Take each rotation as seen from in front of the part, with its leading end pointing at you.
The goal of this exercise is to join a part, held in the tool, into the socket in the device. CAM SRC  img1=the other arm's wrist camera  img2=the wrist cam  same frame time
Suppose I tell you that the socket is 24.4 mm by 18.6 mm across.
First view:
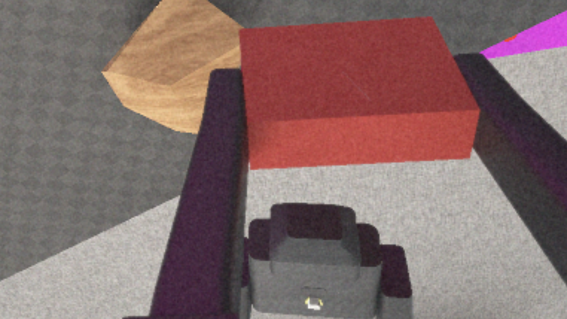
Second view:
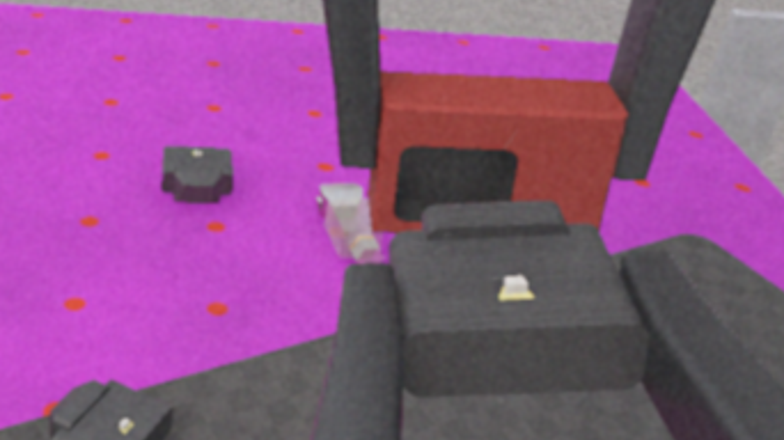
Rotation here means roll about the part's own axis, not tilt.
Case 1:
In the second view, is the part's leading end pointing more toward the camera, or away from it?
away

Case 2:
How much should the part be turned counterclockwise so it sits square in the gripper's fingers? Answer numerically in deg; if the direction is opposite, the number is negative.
0
